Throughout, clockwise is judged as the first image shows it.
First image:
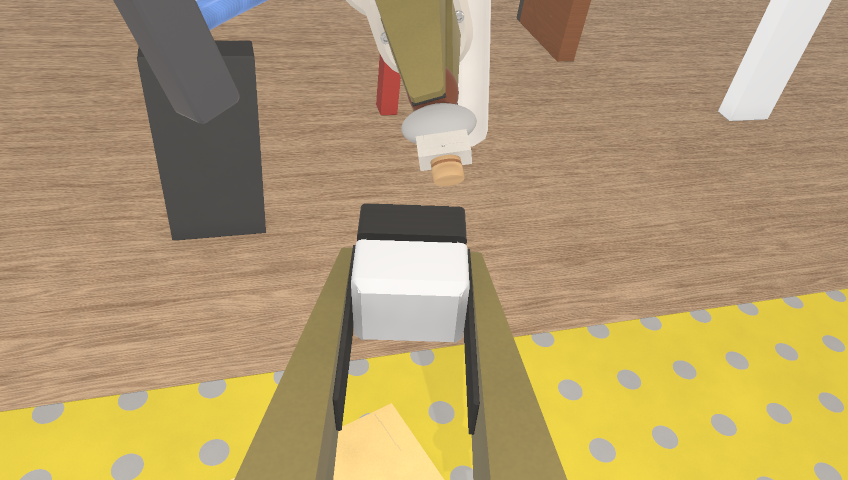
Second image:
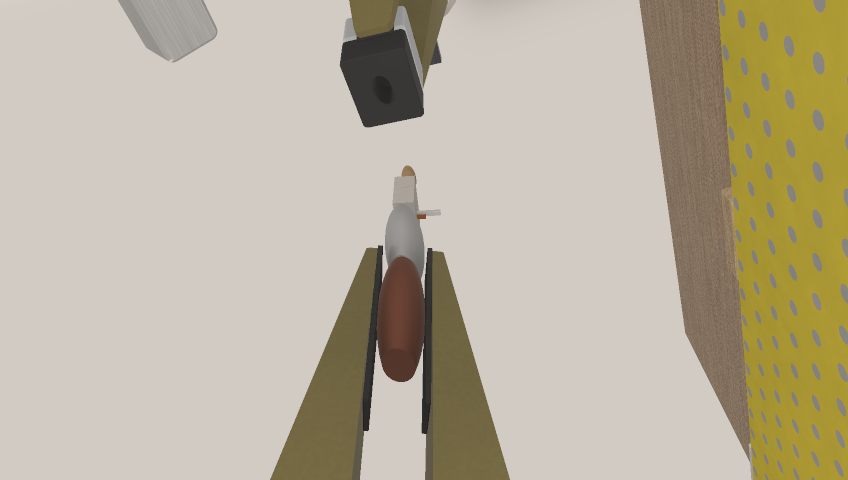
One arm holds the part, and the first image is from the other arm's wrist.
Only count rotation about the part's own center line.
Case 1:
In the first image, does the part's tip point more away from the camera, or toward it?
Toward
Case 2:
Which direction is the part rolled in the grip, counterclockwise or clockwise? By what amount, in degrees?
Clockwise, 8°
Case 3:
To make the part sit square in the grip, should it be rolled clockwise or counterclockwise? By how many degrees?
Counterclockwise, 8°
